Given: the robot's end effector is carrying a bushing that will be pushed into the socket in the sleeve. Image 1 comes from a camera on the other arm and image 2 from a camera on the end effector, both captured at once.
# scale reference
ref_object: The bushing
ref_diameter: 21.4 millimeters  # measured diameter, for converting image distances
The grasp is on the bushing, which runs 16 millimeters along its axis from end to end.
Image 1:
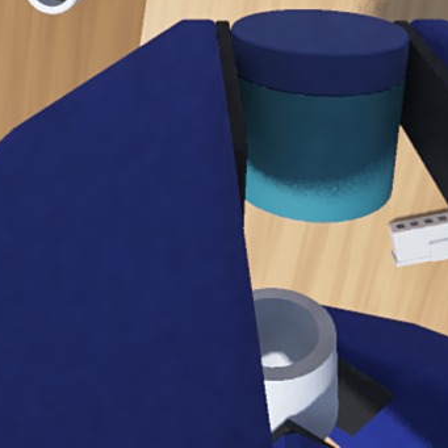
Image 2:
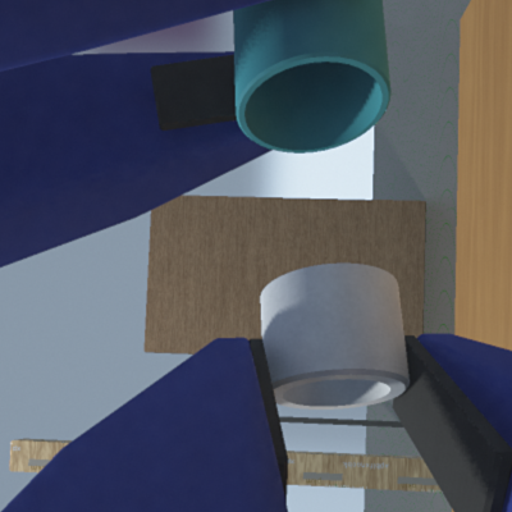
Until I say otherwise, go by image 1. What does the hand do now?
Tilt the bushing's back end 5.4° left, pivoting on its leading end. Shift the bushing 4.3 mm right and 0.7 mm to the near side. Then guide it straight in.
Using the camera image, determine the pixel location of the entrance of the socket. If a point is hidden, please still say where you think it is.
(307, 178)
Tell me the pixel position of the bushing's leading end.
(272, 329)
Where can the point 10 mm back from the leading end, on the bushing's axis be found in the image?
(275, 376)
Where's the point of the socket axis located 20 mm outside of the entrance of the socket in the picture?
(300, 287)
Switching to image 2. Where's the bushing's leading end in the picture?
(327, 295)
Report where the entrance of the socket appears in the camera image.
(312, 111)
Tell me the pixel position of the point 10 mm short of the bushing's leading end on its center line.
(332, 354)
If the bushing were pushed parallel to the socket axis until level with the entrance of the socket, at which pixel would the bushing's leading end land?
(317, 126)
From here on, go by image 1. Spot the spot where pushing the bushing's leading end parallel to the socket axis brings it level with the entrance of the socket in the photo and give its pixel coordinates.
(279, 173)
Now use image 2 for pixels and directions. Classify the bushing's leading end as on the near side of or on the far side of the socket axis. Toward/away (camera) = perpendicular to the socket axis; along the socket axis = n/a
Far side
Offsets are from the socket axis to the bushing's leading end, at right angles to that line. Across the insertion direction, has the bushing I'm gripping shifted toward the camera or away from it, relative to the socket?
It has shifted away from the camera.
